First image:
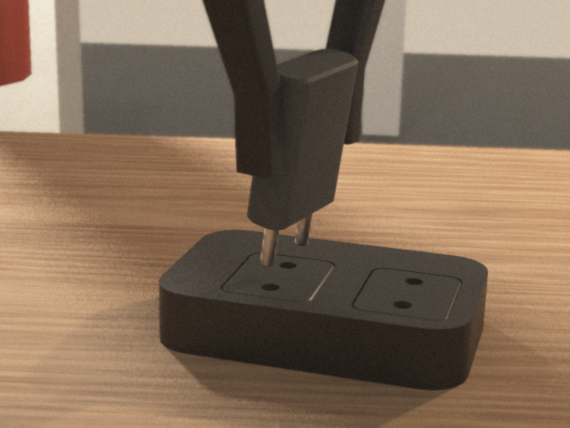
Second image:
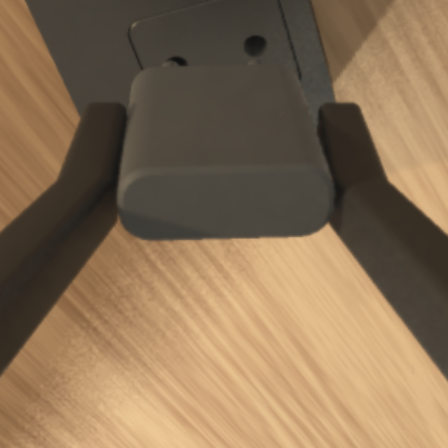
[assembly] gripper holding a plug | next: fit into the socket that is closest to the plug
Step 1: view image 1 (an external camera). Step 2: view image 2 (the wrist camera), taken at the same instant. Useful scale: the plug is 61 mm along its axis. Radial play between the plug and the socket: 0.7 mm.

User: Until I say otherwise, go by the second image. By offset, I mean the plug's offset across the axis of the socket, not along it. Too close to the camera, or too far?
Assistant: Too close.
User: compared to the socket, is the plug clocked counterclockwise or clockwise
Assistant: clockwise
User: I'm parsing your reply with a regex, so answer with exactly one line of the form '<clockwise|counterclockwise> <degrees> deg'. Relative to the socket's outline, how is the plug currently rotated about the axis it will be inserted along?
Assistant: clockwise 16.8 deg
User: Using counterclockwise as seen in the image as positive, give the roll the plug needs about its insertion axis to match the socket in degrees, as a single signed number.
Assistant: 16.8
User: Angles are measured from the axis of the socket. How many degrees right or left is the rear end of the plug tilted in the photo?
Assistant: 2.4° right.
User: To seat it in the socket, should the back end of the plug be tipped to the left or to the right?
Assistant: left
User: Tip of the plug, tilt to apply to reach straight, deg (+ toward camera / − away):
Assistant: 9.5°
